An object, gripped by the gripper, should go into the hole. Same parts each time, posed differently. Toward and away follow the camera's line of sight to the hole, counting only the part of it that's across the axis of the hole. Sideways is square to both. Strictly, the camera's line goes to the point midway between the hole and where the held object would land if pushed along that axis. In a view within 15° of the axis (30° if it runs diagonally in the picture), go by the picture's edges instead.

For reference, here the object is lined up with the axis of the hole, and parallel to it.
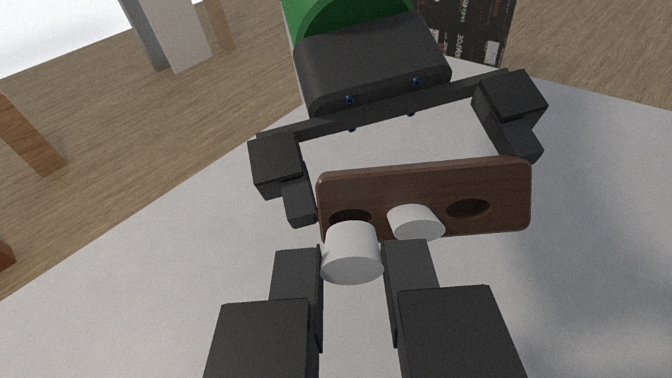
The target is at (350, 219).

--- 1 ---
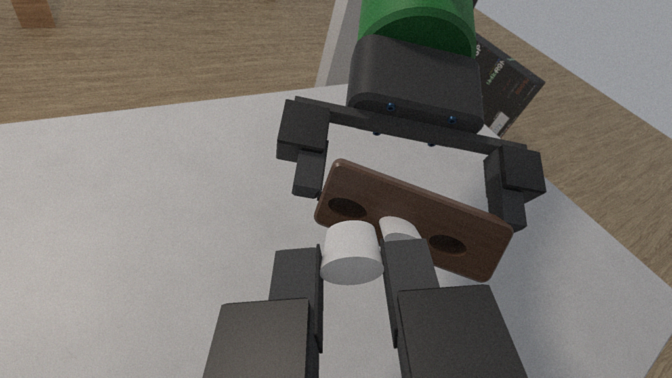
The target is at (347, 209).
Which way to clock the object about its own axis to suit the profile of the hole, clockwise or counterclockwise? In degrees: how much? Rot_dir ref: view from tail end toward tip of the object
26° clockwise
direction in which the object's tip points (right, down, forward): [0.03, -0.22, 0.98]
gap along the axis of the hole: 26 mm

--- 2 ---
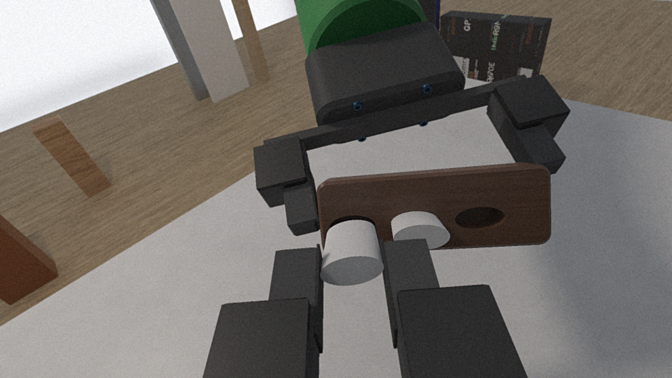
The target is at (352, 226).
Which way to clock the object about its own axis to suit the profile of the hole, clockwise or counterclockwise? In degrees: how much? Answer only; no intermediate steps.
5° clockwise
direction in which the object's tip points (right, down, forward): [0.03, -0.22, 0.98]
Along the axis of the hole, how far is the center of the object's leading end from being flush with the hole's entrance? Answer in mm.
Can't tell exactly from nearly end-on: probably 4 to 19 mm. A side view would settle it.

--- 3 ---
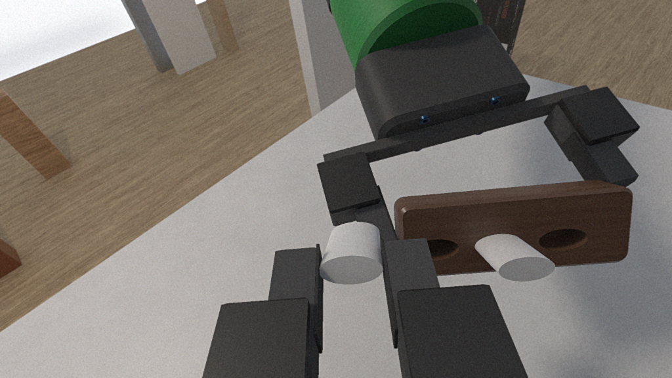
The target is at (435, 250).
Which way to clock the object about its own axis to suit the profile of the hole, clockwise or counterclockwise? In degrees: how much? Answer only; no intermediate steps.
0°
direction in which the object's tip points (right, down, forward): [0.10, -0.19, 0.98]
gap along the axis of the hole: 6 mm

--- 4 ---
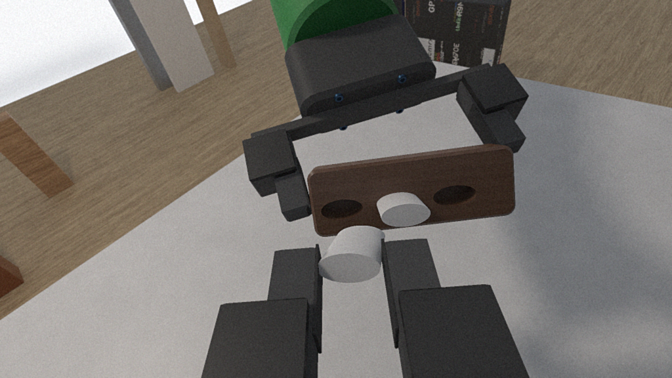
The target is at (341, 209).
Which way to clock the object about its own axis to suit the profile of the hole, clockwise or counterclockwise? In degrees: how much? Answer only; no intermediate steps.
3° counterclockwise
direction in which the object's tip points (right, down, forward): [0.18, -0.13, 0.97]
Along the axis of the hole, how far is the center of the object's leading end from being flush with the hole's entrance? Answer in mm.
Can't tell exactly from nearly end-on: probably 18 to 34 mm. A side view would settle it.

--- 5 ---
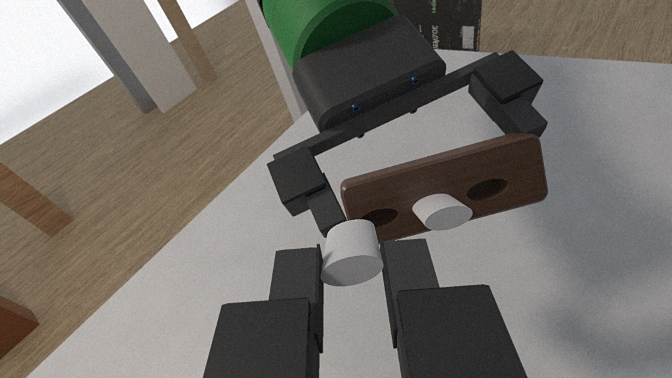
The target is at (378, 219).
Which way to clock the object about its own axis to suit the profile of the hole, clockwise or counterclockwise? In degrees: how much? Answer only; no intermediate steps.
0°
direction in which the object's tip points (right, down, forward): [0.03, -0.22, 0.98]
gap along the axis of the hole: 23 mm

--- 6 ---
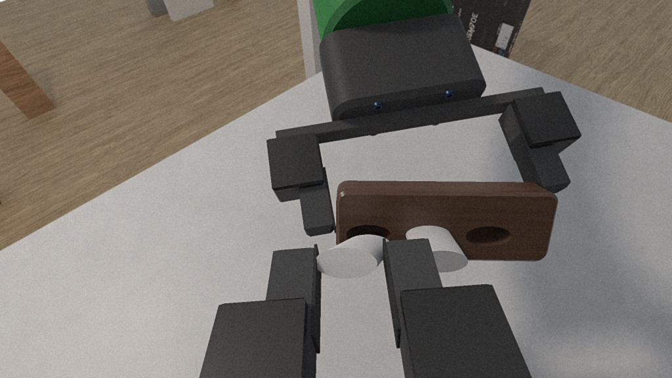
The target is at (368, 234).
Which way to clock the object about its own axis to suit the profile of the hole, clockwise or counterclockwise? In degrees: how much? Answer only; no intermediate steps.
6° clockwise
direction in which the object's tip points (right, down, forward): [0.28, 0.02, 0.96]
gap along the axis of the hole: 14 mm

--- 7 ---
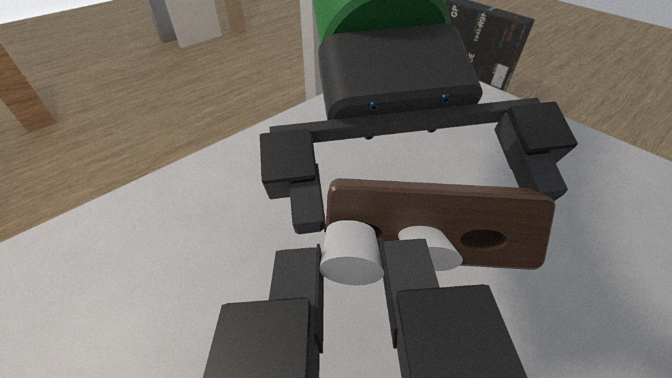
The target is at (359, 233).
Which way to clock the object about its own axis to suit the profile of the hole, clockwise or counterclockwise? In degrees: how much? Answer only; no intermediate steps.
2° counterclockwise
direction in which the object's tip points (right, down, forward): [0.03, -0.22, 0.98]
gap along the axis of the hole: 6 mm
